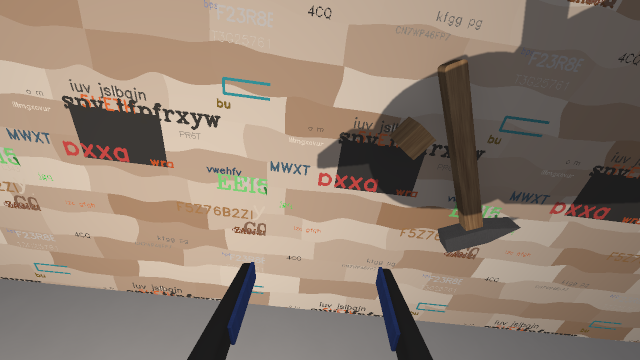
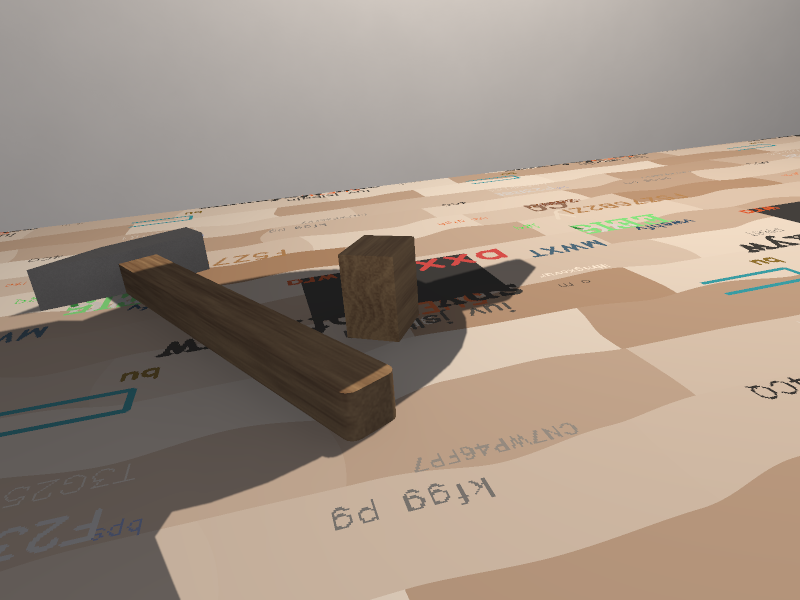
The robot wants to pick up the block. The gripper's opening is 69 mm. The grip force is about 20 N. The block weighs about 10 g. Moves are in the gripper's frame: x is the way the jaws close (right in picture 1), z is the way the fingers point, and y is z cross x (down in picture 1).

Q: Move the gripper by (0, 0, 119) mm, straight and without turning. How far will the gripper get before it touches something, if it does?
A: All the way

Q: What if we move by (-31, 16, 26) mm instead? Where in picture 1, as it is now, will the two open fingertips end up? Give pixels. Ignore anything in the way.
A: (222, 255) and (321, 259)
